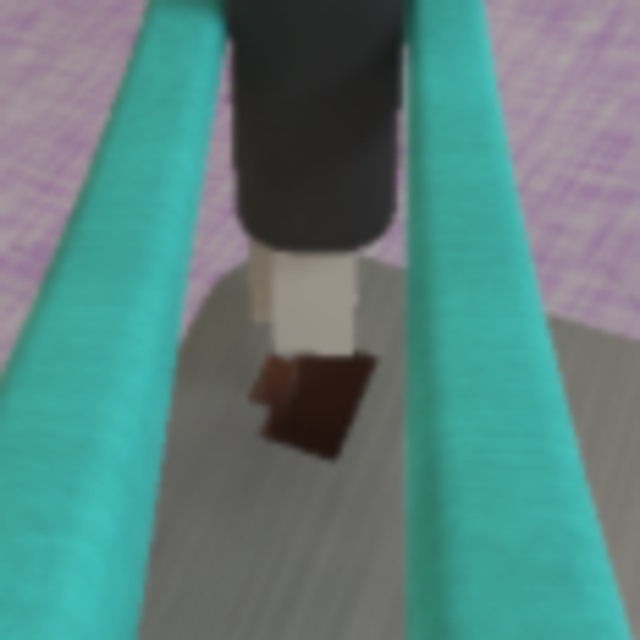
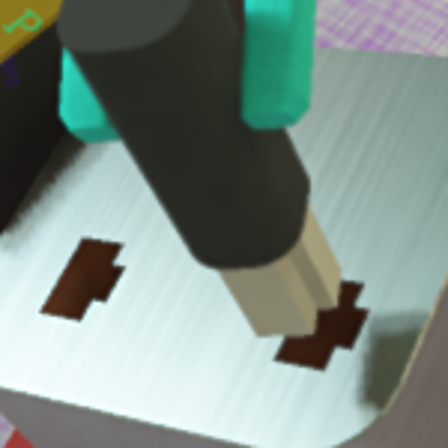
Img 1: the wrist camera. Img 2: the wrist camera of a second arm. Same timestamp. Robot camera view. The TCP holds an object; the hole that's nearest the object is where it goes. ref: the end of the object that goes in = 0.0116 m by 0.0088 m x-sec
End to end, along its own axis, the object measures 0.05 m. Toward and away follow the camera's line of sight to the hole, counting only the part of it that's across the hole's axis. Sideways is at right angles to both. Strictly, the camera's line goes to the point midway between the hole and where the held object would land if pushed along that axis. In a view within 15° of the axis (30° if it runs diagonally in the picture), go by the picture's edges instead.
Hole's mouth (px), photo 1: [319, 396]
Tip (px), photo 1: [316, 302]
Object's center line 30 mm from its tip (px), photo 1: [316, 62]
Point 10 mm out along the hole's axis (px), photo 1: [330, 333]
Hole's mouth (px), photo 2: [319, 321]
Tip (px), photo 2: [292, 292]
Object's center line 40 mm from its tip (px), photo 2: [167, 61]
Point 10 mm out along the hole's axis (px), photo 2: [287, 274]
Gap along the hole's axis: 10.4 mm
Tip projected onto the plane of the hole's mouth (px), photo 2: [326, 342]
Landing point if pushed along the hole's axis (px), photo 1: [305, 368]
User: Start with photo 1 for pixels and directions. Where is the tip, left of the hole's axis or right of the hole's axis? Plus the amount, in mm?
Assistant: Left, 1.6 mm
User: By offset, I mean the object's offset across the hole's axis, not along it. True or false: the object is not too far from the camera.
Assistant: False
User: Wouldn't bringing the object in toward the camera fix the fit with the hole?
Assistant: Yes
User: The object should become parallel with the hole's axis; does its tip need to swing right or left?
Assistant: Left
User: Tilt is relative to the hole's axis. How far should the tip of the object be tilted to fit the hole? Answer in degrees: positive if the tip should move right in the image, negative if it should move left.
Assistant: -5°
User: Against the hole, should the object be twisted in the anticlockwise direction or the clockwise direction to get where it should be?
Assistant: clockwise
